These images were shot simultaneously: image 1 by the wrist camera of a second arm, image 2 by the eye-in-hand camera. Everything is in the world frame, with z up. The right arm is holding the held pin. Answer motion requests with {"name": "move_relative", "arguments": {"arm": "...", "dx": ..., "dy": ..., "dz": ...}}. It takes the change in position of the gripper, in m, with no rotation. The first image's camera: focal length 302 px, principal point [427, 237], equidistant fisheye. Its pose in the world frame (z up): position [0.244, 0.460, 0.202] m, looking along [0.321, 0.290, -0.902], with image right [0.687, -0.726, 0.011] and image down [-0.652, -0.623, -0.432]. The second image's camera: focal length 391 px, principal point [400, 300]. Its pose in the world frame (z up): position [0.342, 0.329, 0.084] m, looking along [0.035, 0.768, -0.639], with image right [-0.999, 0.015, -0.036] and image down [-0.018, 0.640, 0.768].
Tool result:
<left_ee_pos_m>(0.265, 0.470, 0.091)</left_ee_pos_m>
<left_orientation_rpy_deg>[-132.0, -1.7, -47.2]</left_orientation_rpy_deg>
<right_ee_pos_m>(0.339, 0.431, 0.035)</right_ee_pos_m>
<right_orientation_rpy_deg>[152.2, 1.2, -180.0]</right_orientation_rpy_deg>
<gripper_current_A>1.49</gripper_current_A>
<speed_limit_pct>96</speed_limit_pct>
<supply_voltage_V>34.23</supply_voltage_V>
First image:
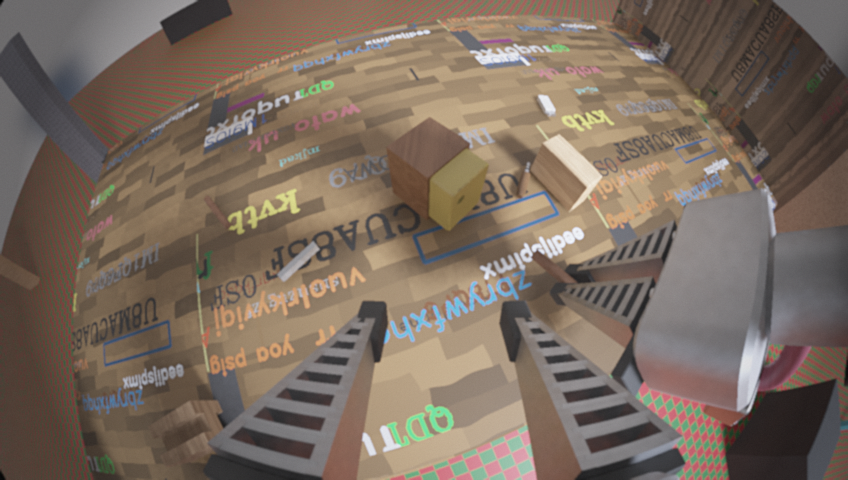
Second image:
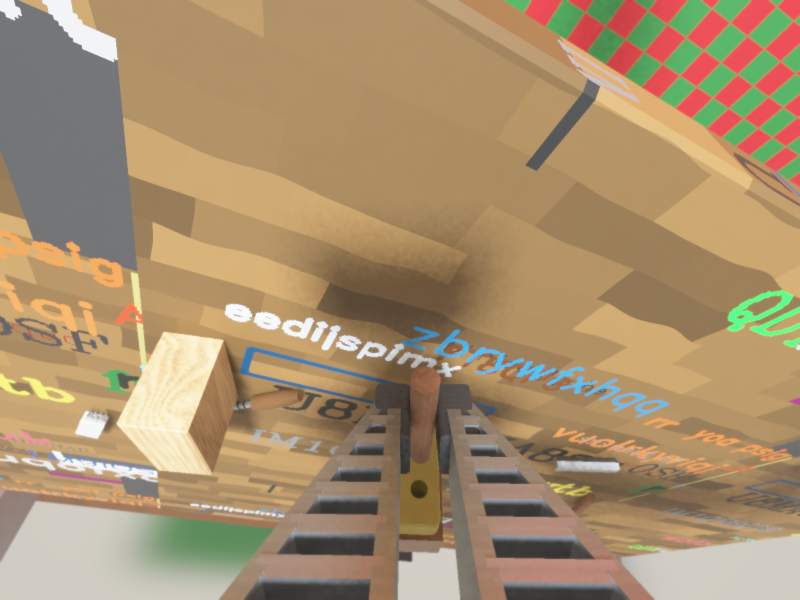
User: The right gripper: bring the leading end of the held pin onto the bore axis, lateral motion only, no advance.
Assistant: {"name": "move_relative", "arguments": {"arm": "right", "dx": -0.001, "dy": 0.000, "dz": -0.003}}
